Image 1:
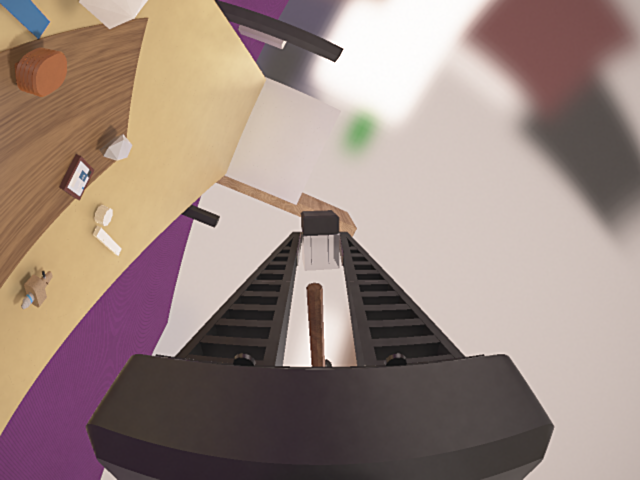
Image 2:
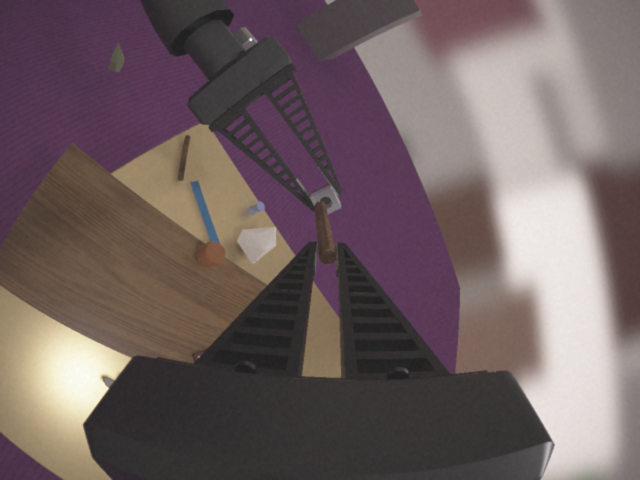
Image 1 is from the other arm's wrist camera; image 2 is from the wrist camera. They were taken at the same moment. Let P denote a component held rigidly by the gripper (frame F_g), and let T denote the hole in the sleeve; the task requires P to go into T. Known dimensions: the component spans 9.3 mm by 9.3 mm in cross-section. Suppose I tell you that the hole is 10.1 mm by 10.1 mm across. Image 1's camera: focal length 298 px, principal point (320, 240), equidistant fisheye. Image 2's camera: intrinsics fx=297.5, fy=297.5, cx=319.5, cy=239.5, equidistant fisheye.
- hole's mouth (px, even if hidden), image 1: (319, 264)
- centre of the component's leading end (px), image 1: (314, 286)
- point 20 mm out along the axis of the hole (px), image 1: (320, 294)
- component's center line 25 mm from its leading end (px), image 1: (315, 318)
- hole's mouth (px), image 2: (325, 202)
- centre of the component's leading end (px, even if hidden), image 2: (320, 206)
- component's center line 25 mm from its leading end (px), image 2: (321, 217)
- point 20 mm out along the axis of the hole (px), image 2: (325, 207)
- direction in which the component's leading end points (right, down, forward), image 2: [-0.05, -0.41, 0.91]
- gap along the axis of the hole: 13.5 mm
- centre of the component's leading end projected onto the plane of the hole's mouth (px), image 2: (320, 203)
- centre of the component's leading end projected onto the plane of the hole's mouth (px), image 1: (313, 265)
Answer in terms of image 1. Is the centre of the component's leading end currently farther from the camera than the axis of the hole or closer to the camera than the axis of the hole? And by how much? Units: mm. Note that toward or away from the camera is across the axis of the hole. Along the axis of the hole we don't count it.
1.8 mm closer
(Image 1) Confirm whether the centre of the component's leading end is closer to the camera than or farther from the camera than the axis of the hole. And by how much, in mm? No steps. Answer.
1.8 mm closer
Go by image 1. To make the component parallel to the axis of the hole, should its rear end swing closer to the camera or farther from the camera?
closer
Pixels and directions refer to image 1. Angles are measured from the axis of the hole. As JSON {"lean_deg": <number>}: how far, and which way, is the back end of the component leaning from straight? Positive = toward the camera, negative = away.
{"lean_deg": -8}
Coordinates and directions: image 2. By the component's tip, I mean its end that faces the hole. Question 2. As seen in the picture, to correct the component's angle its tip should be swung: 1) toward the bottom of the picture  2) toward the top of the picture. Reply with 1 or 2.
1
